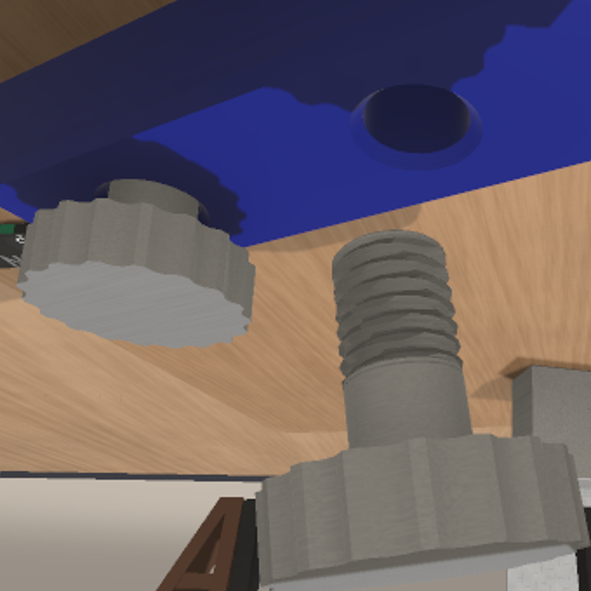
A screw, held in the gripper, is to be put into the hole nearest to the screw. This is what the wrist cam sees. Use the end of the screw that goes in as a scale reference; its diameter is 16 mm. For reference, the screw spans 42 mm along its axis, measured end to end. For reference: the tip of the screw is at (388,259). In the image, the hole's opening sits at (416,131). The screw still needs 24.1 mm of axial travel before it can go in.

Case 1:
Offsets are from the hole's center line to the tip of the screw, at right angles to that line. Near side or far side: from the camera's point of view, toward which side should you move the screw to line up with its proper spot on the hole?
Far side
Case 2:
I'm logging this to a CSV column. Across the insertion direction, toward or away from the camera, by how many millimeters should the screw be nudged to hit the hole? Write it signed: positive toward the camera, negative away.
-5.3
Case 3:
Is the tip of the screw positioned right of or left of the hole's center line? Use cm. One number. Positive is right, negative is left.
-0.33
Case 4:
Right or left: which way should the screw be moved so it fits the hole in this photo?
right
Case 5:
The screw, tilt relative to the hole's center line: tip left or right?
Left
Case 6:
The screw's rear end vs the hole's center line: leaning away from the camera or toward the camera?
Toward
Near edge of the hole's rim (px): (418,94)
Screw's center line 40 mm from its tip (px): (425,556)
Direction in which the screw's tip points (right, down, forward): [-0.13, -0.95, 0.29]
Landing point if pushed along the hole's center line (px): (394,106)
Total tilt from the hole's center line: 9°
